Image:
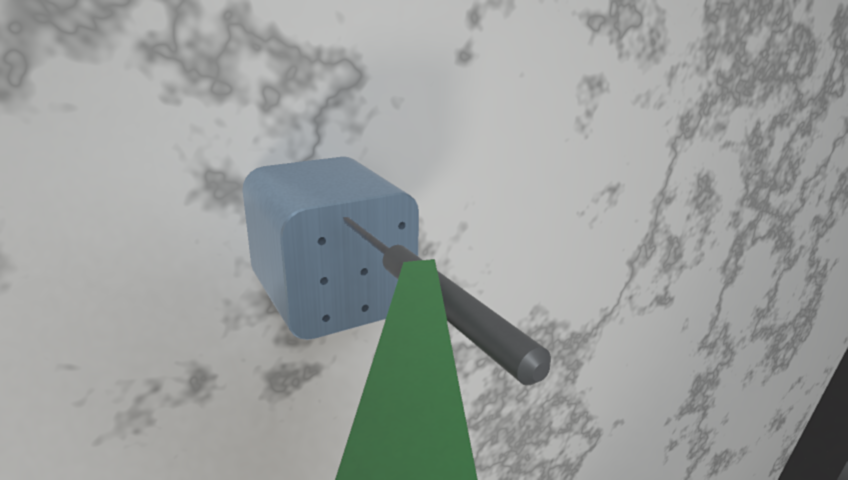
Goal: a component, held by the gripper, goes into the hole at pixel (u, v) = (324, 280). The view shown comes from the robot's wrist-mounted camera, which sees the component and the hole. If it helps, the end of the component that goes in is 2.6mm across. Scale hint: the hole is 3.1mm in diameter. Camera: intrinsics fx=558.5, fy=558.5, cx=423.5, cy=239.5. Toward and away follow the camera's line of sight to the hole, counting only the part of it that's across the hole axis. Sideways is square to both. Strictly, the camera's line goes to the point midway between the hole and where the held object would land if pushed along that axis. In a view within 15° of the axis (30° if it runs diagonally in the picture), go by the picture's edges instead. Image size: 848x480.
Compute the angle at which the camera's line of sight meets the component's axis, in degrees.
28°
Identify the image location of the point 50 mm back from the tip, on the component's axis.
[417, 275]
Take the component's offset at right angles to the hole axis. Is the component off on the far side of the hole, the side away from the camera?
No
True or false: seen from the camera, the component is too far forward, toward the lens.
True
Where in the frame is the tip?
[343, 217]
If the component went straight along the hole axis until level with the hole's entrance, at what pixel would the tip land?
[331, 207]
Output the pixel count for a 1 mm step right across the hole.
2.9
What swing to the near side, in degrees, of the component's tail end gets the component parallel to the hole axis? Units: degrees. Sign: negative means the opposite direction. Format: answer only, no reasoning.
-3
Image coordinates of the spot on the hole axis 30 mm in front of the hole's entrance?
[358, 321]
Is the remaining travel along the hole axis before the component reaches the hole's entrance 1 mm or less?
No
